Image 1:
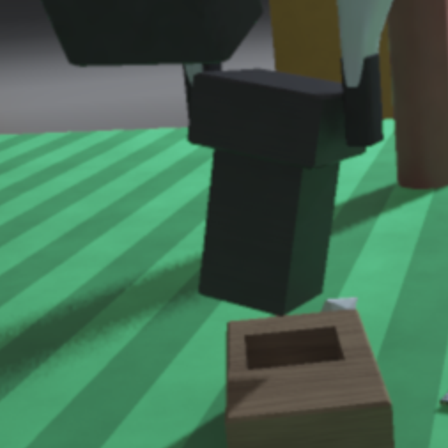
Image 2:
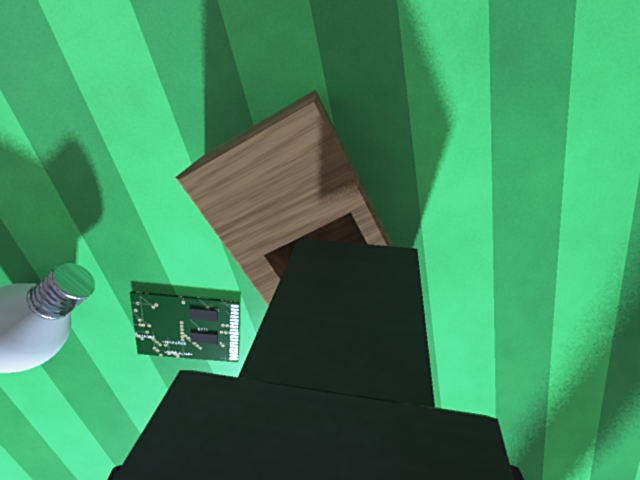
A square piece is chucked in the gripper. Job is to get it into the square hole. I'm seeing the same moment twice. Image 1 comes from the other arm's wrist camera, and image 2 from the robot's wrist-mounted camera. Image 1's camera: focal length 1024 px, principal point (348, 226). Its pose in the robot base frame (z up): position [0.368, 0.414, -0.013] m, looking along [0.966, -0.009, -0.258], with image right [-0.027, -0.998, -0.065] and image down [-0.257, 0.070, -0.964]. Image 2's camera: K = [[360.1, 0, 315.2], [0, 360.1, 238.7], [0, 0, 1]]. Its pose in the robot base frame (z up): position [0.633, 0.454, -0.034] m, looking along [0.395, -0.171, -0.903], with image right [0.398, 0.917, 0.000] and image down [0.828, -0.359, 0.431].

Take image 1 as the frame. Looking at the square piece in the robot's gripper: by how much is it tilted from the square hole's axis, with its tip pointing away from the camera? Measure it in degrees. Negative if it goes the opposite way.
0
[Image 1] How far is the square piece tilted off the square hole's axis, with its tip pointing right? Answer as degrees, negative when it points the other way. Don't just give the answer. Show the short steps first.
Tip at (261, 295)
50 mm back along its center line: (279, 147)
If it were straight, that would be at (247, 146)
The difference has a component of 31.9 px right
At about 3.15 px/mm, that's 31.9 / 3.15 = 10.1 mm
Its tail end leans asin(10.1 / 50) = 12° that way, so its tip points left
Answer: -12
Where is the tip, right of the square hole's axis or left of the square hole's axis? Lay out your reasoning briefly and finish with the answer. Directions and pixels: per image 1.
Tip at (261, 295), square hole at (292, 347)
Gap along the axis ≈ 20.3 mm
Pushed straight in, it lands at (266, 353)
Its miss has a component of 26.2 px left
Scale that way ≈ 2.98 px/mm
Offset = 26.2 / 2.98 = 8.8 mm
Answer: left
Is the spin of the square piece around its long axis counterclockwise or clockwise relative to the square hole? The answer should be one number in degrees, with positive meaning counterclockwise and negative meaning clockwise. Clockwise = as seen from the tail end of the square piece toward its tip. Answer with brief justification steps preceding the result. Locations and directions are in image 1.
Across its tip, its midline runs from (223, 285) to (300, 306)
Matched to the square hole, that would run from (217, 291) to (304, 299)
So it's rolled about 28° clockwise
Answer: -28
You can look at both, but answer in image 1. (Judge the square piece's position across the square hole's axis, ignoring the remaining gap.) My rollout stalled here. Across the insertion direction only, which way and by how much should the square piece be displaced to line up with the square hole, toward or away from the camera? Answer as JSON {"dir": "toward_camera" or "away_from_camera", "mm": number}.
{"dir": "away_from_camera", "mm": 3.3}
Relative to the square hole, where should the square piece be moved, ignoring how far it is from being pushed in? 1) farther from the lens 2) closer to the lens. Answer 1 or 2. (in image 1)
1
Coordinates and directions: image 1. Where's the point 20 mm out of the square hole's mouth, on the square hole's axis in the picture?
(287, 291)
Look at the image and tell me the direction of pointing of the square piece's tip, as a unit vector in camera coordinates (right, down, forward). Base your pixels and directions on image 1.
[-0.14, 0.96, 0.24]
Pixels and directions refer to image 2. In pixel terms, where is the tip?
(353, 287)
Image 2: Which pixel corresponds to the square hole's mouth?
(328, 272)
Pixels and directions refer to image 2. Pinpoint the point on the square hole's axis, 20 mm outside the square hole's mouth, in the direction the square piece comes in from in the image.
(331, 307)
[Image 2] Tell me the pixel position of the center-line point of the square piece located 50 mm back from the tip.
(326, 474)
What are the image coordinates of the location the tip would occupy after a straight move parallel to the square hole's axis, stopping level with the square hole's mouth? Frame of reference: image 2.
(348, 254)
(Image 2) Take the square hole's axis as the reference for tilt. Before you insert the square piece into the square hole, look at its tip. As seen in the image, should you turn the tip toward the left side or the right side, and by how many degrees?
The left side, 11 degrees
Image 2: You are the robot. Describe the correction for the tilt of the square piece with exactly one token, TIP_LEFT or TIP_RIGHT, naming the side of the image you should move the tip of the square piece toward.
TIP_LEFT
